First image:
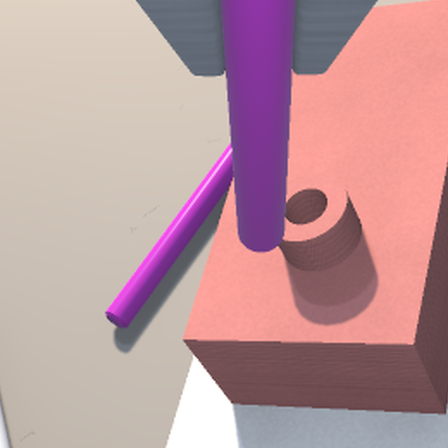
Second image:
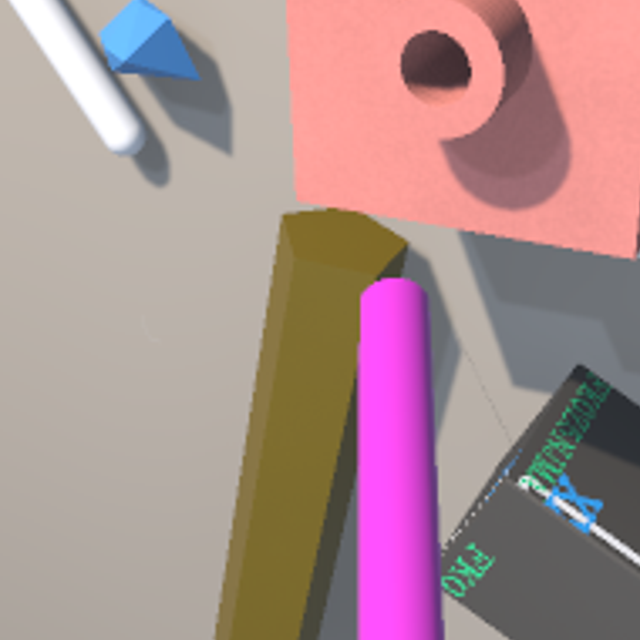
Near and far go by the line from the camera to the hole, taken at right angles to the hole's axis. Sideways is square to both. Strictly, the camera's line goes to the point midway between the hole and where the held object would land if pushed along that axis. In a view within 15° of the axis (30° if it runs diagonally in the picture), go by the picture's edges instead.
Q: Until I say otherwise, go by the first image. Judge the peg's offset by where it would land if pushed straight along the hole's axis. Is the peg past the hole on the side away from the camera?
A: No

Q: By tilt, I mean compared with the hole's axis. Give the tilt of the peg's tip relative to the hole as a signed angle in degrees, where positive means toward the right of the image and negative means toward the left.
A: -11°

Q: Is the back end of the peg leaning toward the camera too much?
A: Yes

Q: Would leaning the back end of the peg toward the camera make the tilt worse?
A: Yes

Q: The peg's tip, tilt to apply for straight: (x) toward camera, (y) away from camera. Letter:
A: x

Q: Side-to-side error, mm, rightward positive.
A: -9 mm
